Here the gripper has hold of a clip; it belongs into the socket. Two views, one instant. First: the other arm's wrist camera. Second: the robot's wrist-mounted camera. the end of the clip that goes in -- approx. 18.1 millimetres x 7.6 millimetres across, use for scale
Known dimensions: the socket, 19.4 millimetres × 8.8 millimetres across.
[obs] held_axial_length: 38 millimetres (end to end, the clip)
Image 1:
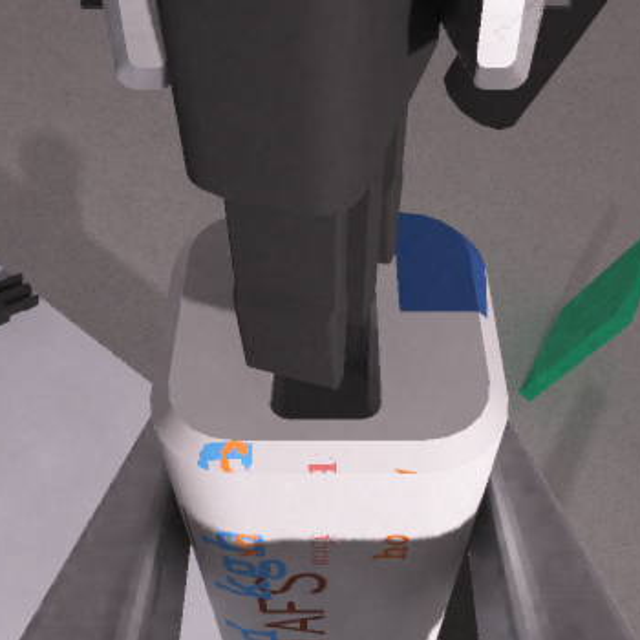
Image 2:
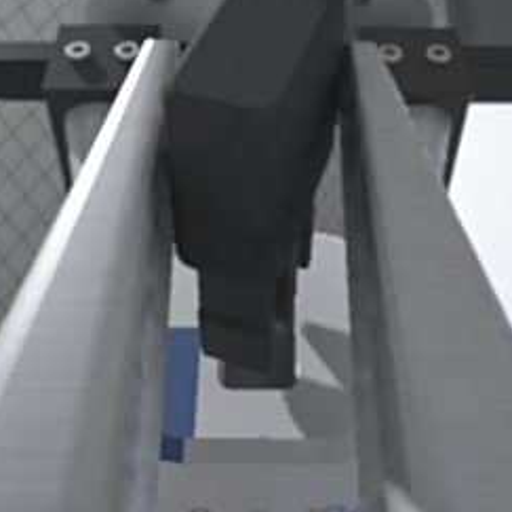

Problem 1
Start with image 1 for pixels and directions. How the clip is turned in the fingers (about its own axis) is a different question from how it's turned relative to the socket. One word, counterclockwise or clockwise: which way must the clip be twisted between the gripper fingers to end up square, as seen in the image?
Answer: counterclockwise
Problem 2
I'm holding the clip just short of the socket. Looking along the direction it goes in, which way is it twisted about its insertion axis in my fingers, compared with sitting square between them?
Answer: Clockwise
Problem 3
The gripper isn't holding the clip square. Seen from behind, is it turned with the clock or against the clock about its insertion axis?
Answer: It's turned with the clock.
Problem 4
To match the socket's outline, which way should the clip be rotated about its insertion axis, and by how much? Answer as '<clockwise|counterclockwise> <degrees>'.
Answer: counterclockwise 18.6
